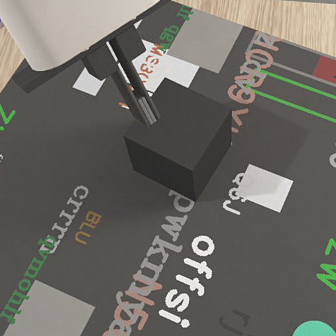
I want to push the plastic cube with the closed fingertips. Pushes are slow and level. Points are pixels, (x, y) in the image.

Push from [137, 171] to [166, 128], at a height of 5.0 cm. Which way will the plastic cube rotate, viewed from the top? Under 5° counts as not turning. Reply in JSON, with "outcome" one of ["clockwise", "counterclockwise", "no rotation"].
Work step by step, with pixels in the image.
In the image, it goes mostly up.
The center of mass is at [180, 140]. Projected to the push's height, it's at [179, 130].
The push's line passes left of the center of mass.
Pushing up, left of the center of mass, turns it clockwise.
Answer: {"outcome": "clockwise"}
